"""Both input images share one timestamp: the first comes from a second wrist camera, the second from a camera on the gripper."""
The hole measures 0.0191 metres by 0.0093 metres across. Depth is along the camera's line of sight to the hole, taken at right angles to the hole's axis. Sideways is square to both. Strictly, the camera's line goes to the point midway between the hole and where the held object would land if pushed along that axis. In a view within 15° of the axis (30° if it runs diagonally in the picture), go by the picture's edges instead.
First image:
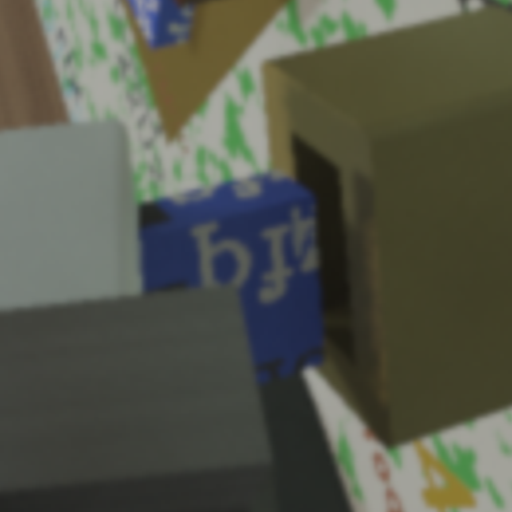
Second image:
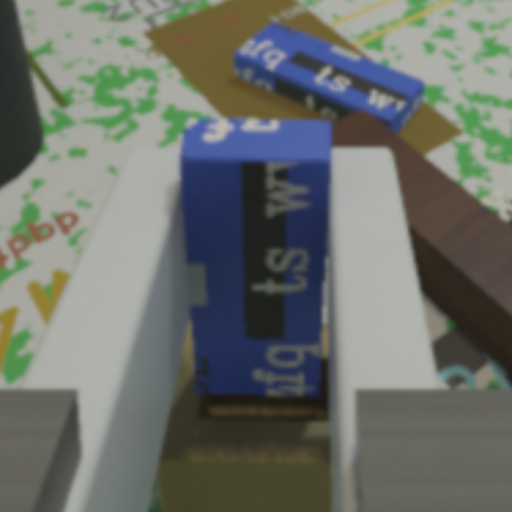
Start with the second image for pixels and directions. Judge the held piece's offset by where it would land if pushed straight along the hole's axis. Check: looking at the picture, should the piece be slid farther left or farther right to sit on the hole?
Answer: Farther right
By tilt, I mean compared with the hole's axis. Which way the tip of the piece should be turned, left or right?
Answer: It should be turned to the right.
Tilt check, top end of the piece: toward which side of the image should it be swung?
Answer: Left
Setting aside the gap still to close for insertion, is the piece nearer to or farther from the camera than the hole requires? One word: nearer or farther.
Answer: farther
